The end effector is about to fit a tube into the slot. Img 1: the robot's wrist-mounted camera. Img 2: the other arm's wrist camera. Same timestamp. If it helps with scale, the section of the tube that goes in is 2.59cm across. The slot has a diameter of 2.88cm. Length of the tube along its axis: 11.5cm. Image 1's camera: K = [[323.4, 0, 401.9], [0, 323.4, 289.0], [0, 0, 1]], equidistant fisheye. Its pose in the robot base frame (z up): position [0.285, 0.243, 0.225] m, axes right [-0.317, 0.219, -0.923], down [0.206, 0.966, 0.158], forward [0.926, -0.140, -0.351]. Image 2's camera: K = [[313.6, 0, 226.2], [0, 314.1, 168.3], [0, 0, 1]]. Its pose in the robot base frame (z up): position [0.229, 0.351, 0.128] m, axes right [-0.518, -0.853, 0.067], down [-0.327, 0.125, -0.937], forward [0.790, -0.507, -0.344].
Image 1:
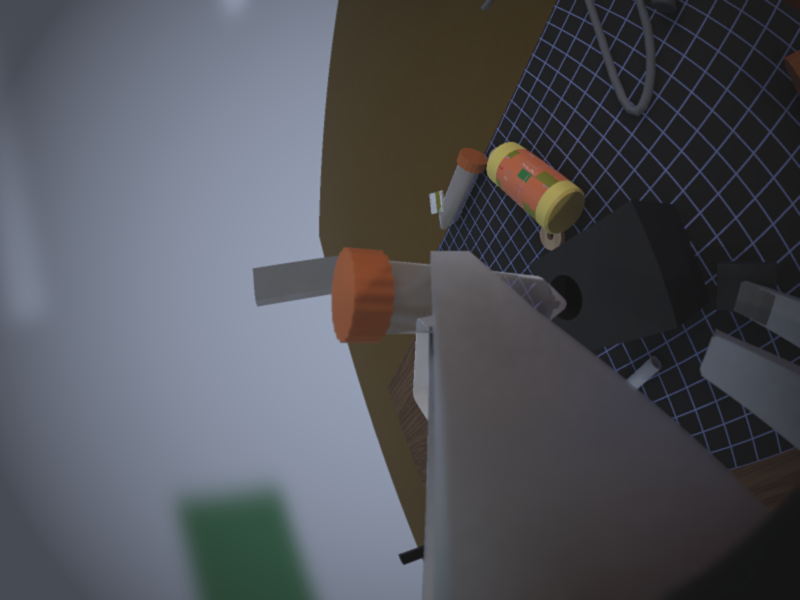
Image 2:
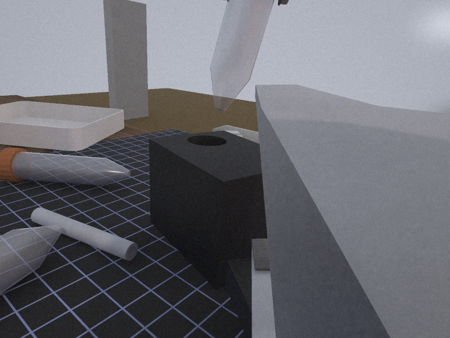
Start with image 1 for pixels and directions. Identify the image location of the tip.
(561, 303)
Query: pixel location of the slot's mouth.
(564, 297)
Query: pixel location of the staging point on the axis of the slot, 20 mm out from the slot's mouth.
(543, 303)
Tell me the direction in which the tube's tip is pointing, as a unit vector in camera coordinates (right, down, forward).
[0.91, 0.05, 0.42]
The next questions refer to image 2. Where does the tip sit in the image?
(219, 109)
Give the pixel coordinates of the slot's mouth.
(207, 140)
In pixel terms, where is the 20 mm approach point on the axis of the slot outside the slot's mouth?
(208, 113)
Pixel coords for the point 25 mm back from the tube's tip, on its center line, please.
(230, 70)
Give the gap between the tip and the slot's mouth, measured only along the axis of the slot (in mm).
26
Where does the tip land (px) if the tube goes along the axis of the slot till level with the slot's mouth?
(217, 148)
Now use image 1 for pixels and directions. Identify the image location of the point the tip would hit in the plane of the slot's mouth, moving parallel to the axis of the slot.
(589, 295)
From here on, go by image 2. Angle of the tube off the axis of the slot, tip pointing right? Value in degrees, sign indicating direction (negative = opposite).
-13
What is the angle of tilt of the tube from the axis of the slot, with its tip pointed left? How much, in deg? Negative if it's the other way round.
13
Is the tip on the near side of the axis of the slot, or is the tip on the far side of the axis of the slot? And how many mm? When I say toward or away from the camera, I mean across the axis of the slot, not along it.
18 mm to the near side
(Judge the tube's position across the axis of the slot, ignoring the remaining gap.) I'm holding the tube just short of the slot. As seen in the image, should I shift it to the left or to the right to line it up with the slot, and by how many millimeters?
To the left, 8 mm
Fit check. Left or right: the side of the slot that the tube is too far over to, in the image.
Right
